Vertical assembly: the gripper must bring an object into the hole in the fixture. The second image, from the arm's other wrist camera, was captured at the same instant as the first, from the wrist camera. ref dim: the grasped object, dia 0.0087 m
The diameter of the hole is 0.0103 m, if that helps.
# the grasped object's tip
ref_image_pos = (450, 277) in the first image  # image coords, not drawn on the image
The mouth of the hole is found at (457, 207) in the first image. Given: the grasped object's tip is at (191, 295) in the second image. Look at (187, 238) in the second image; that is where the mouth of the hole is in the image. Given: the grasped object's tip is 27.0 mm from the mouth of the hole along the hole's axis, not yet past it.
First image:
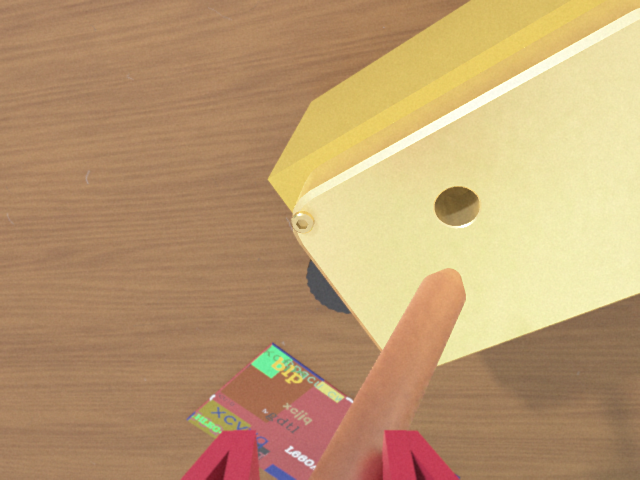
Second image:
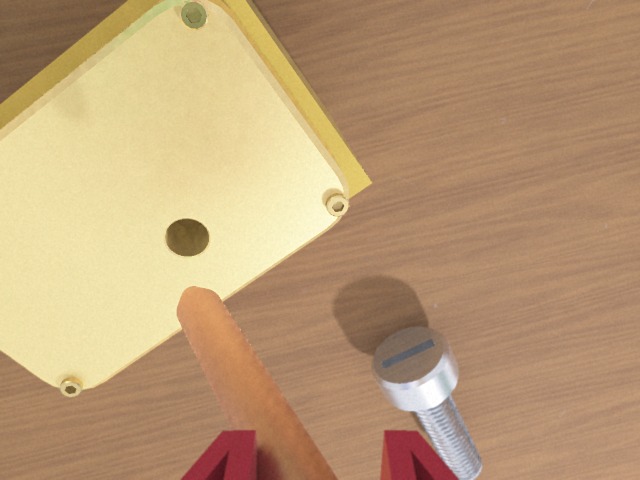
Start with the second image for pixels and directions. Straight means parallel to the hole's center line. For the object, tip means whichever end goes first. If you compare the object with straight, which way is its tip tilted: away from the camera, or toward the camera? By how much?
Away from the camera, 6 degrees

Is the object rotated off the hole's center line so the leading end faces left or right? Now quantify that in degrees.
17° left

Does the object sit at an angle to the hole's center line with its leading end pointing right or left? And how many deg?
17° left

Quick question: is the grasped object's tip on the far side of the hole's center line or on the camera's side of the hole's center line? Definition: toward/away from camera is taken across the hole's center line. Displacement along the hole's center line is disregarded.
camera's side

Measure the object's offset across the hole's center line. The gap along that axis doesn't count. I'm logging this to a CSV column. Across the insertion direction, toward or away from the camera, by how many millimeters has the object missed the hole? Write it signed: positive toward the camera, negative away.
1.9

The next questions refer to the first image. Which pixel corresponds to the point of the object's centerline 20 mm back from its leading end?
(417, 343)

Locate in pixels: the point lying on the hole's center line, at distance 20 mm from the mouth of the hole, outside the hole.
(462, 253)

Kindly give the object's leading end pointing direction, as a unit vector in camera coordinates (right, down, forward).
[0.45, -0.49, 0.74]

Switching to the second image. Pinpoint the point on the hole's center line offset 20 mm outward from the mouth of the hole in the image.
(181, 283)

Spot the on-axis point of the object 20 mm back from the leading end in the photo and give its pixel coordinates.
(223, 351)

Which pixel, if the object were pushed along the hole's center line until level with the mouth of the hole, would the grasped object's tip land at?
(197, 232)

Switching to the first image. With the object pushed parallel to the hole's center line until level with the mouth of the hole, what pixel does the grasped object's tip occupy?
(445, 212)
